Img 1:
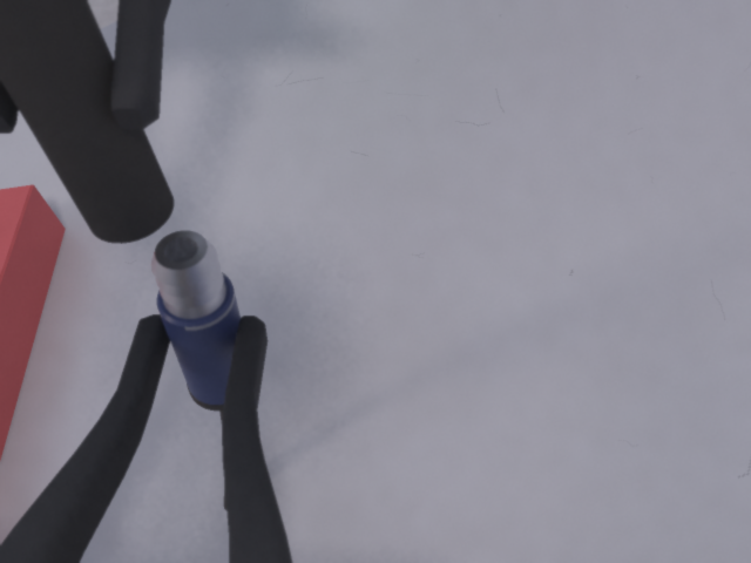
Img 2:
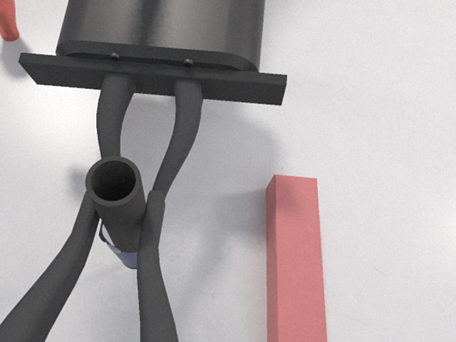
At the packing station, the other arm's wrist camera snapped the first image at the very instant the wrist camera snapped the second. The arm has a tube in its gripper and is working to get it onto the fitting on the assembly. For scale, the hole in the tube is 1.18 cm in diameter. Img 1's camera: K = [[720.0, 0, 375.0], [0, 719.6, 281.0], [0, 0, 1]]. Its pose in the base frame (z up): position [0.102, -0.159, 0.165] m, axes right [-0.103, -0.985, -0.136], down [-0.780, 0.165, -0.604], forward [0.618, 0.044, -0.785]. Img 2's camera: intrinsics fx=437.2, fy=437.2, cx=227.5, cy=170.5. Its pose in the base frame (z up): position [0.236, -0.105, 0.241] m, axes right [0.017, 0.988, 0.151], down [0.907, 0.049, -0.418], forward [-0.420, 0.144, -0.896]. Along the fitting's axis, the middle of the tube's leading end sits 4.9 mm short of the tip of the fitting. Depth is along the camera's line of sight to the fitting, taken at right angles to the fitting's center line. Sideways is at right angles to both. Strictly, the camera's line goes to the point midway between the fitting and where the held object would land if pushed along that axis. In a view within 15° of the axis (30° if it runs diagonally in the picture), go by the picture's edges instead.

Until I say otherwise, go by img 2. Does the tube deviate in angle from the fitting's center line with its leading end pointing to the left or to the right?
Left
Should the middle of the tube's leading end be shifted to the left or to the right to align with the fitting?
Left
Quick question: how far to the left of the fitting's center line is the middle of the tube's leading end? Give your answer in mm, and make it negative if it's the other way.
-7.5
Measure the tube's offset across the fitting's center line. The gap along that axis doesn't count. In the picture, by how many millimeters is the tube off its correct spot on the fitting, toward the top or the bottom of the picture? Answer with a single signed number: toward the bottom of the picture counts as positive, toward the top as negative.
+4.6 mm
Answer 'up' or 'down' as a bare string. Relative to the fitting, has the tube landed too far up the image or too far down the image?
down
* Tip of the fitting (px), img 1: (181, 249)
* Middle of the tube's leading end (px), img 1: (132, 212)
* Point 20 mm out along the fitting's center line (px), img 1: (153, 160)
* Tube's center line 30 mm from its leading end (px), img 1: (53, 58)
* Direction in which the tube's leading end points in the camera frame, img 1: [0.09, 0.61, 0.78]
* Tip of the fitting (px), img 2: (115, 225)
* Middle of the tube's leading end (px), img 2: (131, 233)
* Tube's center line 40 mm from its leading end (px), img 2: (117, 193)
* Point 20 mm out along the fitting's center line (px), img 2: (101, 207)
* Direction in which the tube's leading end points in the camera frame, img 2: [-0.10, 0.42, 0.90]
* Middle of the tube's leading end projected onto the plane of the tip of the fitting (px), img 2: (133, 237)
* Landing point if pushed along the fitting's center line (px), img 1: (139, 232)
